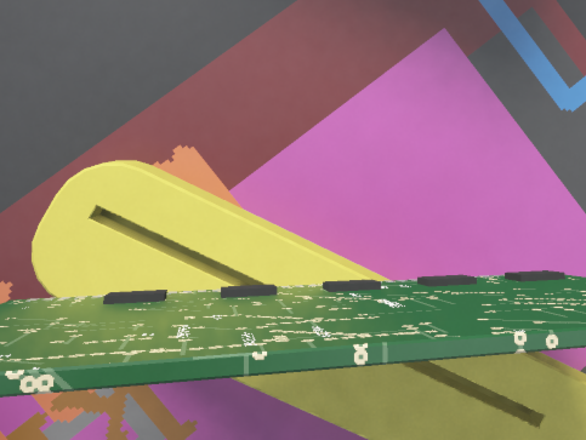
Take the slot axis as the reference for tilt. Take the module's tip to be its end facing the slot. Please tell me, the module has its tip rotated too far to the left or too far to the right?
Too far to the left.

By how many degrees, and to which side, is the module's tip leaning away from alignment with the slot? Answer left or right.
7.5 degrees, left

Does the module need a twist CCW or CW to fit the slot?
It needs a 26.8° twist CW.

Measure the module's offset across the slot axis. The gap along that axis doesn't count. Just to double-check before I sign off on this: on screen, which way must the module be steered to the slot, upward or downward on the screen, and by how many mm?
Downward, 6.7 mm

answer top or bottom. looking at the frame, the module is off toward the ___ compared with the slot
top

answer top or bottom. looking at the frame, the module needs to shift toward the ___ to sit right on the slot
bottom

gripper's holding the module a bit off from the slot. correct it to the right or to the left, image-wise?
to the right

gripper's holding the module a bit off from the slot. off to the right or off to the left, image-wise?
to the left

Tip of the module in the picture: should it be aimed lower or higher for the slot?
higher

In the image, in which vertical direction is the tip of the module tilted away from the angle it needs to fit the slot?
Down
